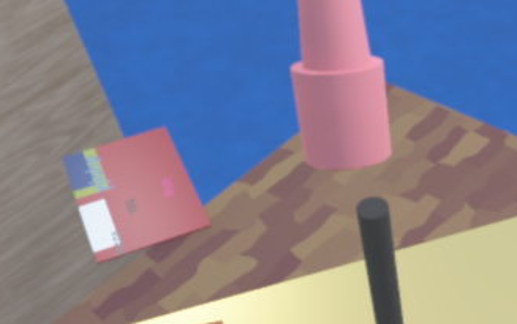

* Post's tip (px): (372, 207)
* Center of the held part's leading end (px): (348, 157)
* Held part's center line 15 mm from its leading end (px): (338, 78)
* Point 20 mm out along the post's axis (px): (360, 127)
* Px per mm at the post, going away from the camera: 3.2
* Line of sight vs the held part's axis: 74°
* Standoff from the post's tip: 12 mm
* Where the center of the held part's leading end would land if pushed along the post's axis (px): (356, 203)
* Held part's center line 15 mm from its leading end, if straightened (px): (337, 90)
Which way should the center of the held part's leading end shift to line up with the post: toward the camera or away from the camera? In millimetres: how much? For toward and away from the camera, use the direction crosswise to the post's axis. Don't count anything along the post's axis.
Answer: Toward, 2 mm
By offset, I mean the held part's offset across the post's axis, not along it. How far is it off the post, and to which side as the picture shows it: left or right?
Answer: 3 mm to the left
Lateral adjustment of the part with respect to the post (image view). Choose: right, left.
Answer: Right
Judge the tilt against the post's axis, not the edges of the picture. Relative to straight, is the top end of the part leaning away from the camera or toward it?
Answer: It leans 21 degrees away from the camera.
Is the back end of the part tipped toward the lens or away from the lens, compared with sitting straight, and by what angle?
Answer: Away from the lens, 21°
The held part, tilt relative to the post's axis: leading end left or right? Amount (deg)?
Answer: Left, 2°
